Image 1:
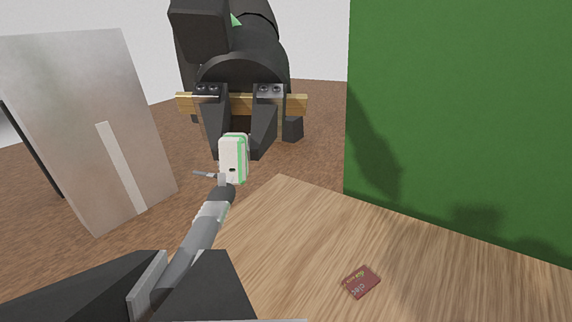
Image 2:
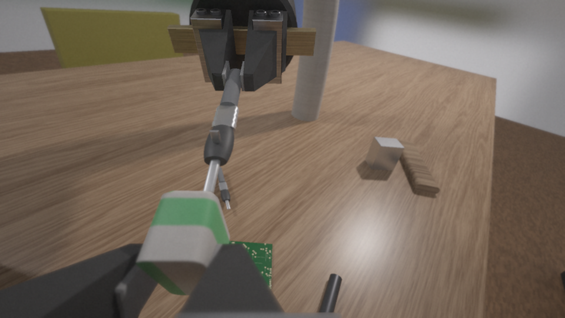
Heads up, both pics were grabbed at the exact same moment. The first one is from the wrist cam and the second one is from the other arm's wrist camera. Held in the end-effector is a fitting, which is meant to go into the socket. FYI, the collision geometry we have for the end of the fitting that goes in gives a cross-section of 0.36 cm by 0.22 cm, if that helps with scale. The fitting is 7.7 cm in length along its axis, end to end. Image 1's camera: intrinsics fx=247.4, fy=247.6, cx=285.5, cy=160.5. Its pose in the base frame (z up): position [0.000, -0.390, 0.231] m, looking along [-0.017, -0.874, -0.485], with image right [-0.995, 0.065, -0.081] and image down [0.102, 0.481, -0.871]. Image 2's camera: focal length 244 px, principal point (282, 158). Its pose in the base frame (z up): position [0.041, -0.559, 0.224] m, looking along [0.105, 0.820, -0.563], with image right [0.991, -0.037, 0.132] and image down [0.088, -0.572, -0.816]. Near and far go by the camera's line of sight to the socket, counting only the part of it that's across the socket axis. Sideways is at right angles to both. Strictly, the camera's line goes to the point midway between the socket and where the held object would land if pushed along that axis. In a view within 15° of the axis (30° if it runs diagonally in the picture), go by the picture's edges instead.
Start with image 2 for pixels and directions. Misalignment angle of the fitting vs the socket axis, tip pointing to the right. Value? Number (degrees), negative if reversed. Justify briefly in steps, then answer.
Tip at (208, 192)
50 mm back along its center line: (229, 104)
If it were straight, that would be at (229, 104)
The difference has a component of 0.0 px to the left
At about 2.19 px/mm, that's 0.0 / 2.19 = 0.0 mm
Its rear end leans asin(0.0 / 50) = 0° that way
So: 0
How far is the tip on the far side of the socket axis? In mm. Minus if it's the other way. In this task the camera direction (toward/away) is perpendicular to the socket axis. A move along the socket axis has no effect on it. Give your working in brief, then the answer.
Image 2: tip at (208, 192), socket at (204, 221)
Image 1: tip at (230, 178), socket at (232, 170)
Let g be the gap along the axis, d the offset away from image 2's camera, and s the offset to the right in image 2
s ≈ -0.8 mm
In image 2 it looks 9.3 mm out along the axis: 0.9 g - 0.44 d = 9.3
In image 1 it looks 3.8 mm out along the axis: 0.34 g + 0.64 d + 0.68 s = 3.8
Solving: g = 10.8 mm, d = 1.0 mm
So: 1.0
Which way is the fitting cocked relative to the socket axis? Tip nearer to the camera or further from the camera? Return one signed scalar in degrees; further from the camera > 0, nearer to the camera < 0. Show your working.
Tip at (208, 192)
50 mm back along its center line: (229, 104)
If it were straight, that would be at (229, 104)
The difference has a component of 0.0 px further from the camera
At about 1.72 px/mm, that's 0.0 / 1.72 = 0.0 mm
Its rear end leans asin(0.0 / 50) = 0° that way
So: 0
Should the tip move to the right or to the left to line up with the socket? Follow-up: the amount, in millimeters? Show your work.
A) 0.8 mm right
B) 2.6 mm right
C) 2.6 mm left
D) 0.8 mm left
Tip at (208, 192), socket at (204, 221)
Gap along the axis ≈ 10.9 mm
Pushed straight in, it lands at (201, 222)
Its miss has a component of 2.8 px to the left
Scale that way ≈ 3.41 px/mm
Offset = 2.8 / 3.41 = 0.8 mm
So: A
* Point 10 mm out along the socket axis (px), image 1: (229, 176)
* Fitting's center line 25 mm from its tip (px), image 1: (220, 198)
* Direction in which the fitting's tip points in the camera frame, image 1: [-0.04, -0.27, 0.96]
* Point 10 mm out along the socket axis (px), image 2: (210, 194)
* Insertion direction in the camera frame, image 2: [0.01, 0.74, -0.67]
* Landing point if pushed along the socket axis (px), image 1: (234, 171)
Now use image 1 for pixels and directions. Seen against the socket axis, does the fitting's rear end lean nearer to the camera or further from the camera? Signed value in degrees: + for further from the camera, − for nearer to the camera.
0
